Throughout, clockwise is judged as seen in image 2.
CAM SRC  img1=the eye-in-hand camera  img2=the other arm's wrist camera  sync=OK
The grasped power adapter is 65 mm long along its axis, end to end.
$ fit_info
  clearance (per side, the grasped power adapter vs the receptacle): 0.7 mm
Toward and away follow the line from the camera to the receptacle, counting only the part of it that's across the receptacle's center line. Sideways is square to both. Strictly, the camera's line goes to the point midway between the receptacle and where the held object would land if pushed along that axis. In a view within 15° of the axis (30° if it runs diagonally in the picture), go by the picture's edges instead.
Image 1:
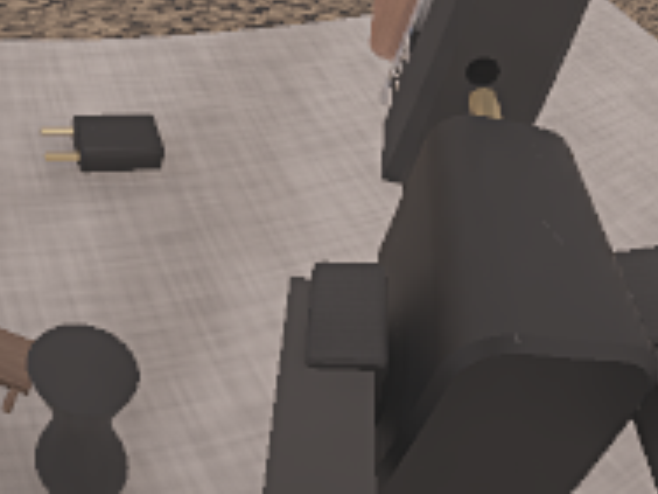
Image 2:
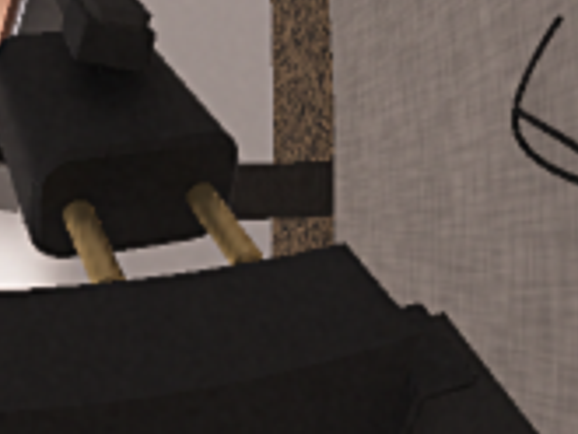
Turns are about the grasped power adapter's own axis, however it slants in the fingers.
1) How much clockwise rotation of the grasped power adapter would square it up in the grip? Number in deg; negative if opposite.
15
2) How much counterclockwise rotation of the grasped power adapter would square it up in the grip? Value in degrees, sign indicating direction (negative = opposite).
-15
